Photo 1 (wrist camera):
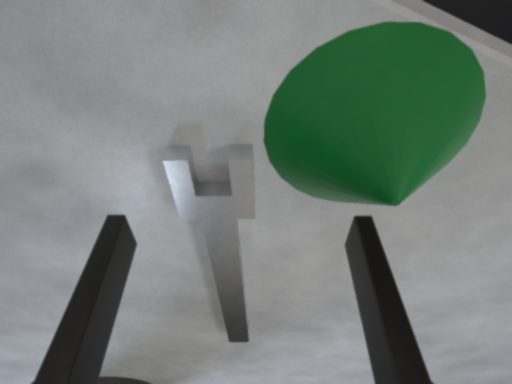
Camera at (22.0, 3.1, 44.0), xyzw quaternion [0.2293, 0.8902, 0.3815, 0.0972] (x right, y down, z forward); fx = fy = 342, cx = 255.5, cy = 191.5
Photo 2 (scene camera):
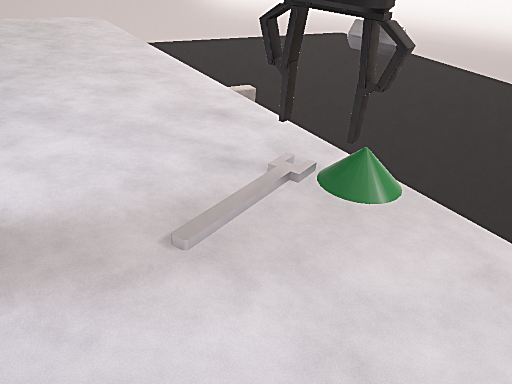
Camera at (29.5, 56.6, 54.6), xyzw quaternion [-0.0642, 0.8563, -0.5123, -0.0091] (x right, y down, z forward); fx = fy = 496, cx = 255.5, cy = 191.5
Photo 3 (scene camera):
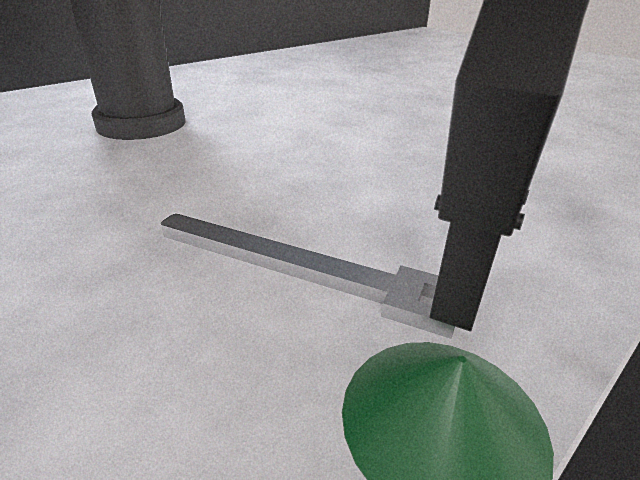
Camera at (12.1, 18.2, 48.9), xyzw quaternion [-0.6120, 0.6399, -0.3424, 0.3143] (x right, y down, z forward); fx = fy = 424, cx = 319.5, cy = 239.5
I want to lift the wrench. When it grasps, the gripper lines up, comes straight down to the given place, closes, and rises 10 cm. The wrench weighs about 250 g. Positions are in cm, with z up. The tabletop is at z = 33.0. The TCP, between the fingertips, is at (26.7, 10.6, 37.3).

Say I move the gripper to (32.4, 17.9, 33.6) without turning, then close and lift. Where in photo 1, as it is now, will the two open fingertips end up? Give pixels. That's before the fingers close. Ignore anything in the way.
(163, 275) and (281, 275)

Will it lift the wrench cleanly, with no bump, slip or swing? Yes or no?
Yes
